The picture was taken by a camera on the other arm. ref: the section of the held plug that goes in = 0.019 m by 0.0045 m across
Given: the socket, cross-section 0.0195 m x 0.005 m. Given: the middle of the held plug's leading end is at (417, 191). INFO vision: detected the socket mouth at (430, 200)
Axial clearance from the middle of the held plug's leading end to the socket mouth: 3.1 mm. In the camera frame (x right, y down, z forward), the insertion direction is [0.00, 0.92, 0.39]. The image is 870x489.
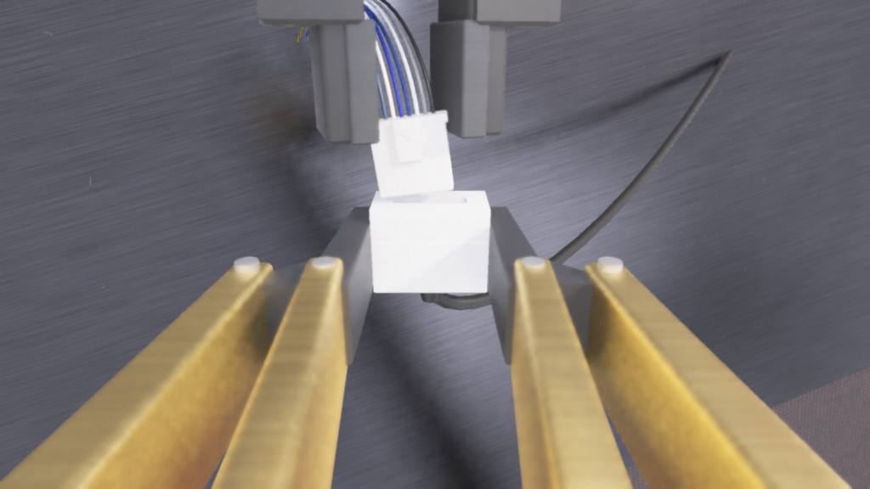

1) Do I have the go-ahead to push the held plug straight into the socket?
No. Swing the held plug's rear end 8 degrees to the right, pivoting on its leading end. Turn it 3 degrees anticlockwise, as seen from its rear end. Shift the held plug 3 mm to the right and 2 mm further from the camera. Then guide it straight in.
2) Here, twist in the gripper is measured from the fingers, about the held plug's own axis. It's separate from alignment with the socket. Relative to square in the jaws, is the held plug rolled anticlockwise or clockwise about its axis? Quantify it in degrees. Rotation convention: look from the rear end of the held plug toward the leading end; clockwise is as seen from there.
clockwise, 21 degrees
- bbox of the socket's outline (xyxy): [393, 197, 467, 203]
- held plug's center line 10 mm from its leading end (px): (411, 154)
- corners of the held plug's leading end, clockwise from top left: (382, 193), (453, 185), (453, 190), (380, 198)
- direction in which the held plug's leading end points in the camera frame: [0.13, 0.91, 0.38]
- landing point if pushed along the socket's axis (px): (417, 203)
